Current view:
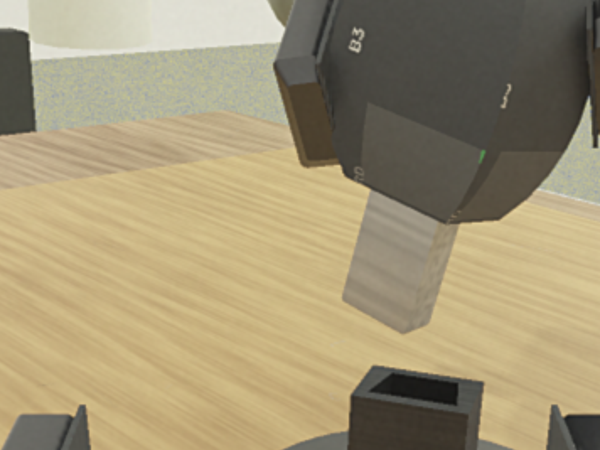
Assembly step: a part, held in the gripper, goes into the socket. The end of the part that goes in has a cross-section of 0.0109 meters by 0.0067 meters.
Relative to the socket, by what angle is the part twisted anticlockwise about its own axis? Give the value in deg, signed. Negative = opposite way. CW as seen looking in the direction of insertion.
-26
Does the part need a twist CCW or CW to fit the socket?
It needs a 26° twist CCW.
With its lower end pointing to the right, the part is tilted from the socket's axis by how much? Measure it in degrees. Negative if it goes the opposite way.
-12
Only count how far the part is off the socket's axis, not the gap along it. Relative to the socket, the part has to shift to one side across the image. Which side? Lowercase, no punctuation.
right
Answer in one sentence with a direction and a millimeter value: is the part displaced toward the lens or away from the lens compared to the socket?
It is displaced 1 mm away from the lens.
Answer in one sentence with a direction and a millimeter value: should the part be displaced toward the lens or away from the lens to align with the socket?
It should be displaced 1 mm toward the lens.
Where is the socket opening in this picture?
[418, 388]
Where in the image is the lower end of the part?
[388, 315]
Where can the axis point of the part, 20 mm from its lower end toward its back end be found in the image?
[432, 162]
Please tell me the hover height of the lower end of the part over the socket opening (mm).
9
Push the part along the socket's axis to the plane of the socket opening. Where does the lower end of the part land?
[383, 381]
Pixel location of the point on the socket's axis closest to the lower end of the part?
[424, 321]
